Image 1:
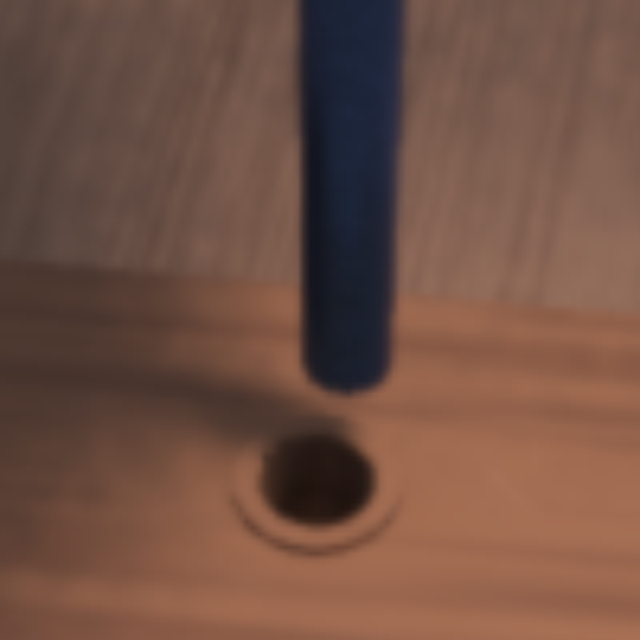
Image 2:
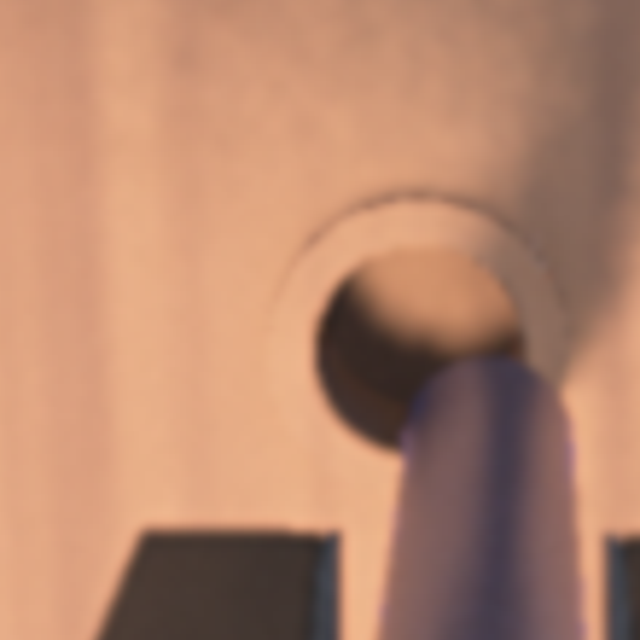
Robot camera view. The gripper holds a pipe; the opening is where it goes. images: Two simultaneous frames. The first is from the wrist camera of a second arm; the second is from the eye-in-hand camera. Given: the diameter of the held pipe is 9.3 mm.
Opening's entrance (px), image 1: (317, 478)
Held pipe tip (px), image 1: (347, 359)
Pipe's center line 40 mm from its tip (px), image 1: (351, 61)
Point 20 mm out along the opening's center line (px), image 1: (317, 352)
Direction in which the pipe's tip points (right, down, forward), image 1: [0.00, 0.56, 0.83]
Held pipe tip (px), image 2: (489, 440)
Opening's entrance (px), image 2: (418, 352)
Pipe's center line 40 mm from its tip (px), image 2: (483, 597)
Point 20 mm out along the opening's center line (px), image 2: (413, 412)
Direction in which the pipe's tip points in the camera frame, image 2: [0.02, -0.28, 0.96]
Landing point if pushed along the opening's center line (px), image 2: (489, 395)
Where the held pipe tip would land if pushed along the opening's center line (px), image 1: (345, 450)
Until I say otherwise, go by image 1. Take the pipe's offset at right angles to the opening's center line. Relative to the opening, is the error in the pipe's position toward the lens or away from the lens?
Away from the lens
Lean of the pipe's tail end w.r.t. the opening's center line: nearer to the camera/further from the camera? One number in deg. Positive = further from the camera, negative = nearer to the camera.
-1
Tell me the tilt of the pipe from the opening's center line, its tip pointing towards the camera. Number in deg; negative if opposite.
-1
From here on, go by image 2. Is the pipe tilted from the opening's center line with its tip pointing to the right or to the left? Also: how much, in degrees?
Right, 1°
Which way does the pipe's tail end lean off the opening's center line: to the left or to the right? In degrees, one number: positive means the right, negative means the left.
-1
